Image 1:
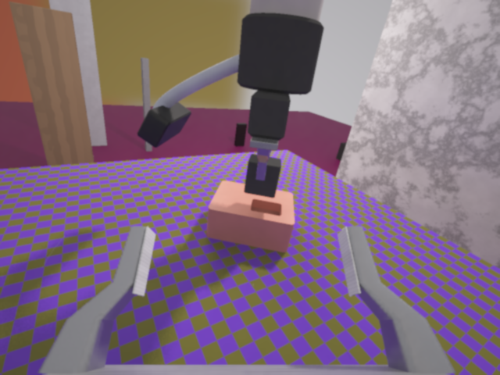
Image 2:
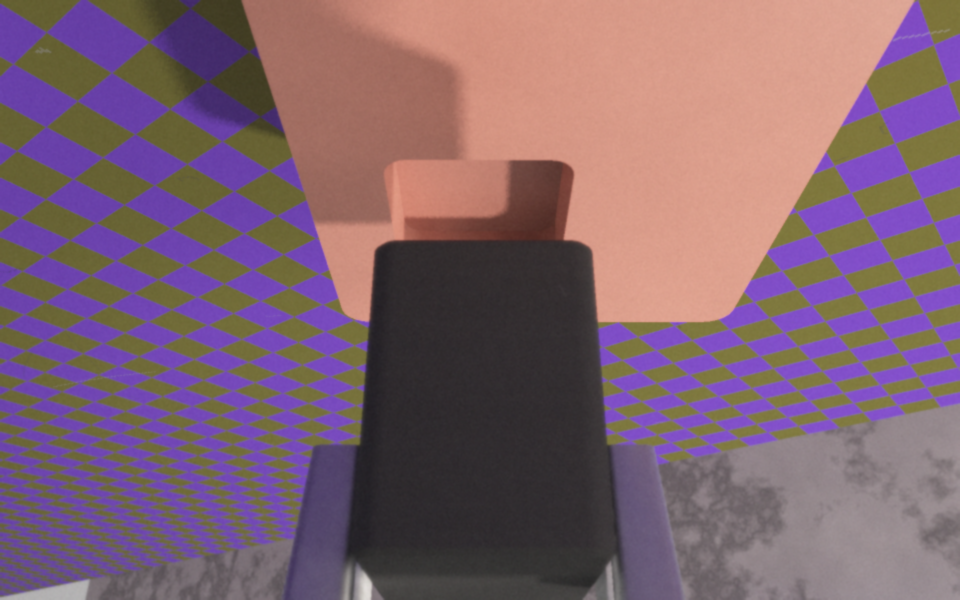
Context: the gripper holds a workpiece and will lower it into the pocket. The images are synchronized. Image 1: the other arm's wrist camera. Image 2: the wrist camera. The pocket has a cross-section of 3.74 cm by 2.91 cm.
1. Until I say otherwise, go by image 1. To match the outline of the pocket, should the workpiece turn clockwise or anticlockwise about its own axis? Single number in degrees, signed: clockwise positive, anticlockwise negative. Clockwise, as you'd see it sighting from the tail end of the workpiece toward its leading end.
+0.1

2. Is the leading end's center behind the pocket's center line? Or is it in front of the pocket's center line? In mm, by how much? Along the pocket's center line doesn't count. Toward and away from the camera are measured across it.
Behind, 0.5 mm

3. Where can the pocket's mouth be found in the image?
[266, 207]

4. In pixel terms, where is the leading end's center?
[260, 190]

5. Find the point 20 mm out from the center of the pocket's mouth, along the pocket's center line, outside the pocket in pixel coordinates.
[269, 192]

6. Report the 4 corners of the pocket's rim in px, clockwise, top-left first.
[252, 198], [281, 203], [281, 216], [249, 210]

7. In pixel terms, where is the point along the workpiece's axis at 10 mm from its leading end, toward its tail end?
[261, 182]

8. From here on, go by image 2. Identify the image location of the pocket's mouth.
[479, 230]

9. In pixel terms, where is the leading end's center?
[483, 305]

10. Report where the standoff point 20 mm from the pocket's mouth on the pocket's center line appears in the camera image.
[479, 336]

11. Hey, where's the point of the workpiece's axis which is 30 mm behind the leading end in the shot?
[483, 513]

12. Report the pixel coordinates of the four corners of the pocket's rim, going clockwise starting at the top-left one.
[381, 159], [576, 160], [556, 285], [403, 285]

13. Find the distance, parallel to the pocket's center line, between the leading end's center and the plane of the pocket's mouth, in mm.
20.6 mm

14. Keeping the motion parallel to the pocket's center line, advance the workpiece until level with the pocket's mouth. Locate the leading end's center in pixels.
[483, 190]

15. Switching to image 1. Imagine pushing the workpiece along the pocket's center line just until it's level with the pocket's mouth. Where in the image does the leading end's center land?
[257, 205]
